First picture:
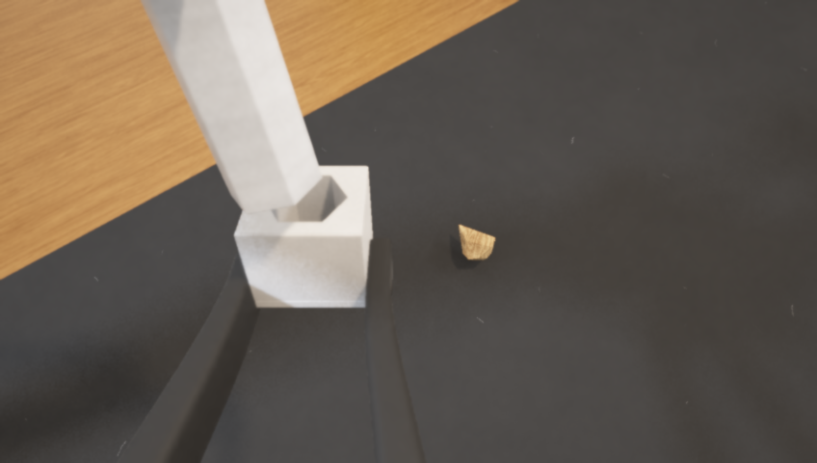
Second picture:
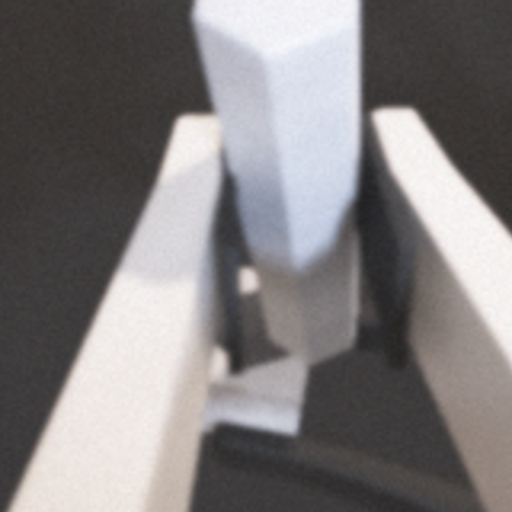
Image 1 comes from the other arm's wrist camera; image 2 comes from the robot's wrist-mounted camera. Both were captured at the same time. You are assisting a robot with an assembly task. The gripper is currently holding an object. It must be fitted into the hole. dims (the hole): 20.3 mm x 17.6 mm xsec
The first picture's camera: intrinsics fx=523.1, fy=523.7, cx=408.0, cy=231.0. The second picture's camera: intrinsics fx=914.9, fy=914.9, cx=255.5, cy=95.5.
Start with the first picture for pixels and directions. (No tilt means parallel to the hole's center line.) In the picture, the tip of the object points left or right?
right

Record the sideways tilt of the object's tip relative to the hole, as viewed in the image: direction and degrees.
Right, 8°

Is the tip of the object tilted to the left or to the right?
The tip is tilted to the right.

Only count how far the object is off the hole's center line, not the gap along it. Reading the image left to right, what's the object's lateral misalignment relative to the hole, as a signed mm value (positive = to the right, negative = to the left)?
-6 mm

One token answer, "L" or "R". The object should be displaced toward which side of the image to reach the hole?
R

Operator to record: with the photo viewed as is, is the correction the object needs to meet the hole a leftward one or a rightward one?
Rightward

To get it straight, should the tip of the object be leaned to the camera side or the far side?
Lean it 8° to the far side.

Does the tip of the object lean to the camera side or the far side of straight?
It leans to the camera side, by 8°.

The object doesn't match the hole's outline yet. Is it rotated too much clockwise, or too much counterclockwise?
It's rotated too much counterclockwise.

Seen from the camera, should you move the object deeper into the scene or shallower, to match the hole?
Deeper

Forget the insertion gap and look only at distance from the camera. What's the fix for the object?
Move it away from the camera.
